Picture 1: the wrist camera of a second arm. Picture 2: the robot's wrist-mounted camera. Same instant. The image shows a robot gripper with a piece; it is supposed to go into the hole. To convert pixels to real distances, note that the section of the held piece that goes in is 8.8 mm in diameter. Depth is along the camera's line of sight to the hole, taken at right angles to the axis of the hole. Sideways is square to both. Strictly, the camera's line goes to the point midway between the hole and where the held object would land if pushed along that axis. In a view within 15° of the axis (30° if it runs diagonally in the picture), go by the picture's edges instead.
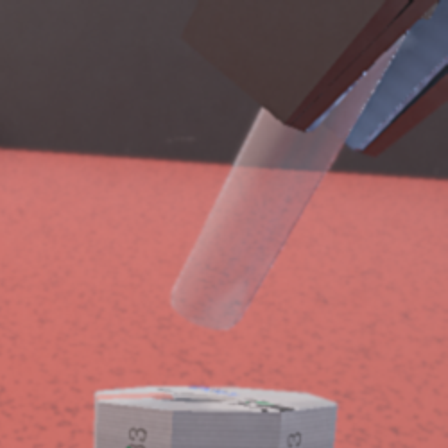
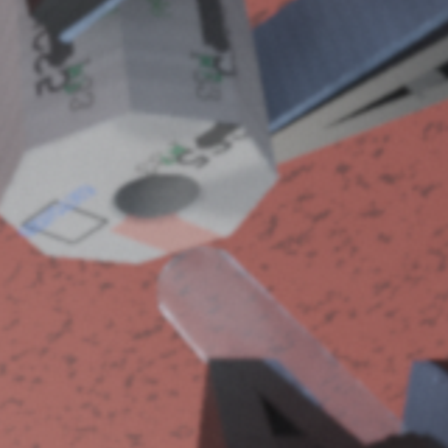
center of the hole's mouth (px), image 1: [192, 397]
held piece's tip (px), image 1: [202, 311]
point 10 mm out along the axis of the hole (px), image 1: [196, 320]
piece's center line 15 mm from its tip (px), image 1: [263, 197]
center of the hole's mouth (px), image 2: [156, 199]
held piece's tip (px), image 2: [193, 280]
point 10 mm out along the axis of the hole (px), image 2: [167, 279]
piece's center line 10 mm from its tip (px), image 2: [238, 329]
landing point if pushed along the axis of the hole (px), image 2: [180, 190]
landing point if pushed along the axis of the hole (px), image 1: [197, 400]
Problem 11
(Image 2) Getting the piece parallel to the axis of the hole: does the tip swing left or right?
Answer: right
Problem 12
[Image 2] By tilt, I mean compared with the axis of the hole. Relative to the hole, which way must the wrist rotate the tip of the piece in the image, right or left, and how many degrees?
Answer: Right, 21 degrees
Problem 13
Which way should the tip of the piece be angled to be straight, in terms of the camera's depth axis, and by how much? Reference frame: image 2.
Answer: Toward the camera, 28°
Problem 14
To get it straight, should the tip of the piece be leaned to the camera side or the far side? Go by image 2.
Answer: Lean it 28° to the camera side.
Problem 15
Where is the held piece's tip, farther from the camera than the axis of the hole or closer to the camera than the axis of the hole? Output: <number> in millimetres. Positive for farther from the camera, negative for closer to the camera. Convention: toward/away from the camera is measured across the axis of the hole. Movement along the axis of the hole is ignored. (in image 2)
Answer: -1.1
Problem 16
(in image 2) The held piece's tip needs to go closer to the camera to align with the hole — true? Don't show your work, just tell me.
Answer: no
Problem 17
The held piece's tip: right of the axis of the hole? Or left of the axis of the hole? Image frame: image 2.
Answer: right
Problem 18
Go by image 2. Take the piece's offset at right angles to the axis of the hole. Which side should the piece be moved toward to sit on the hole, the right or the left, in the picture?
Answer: left
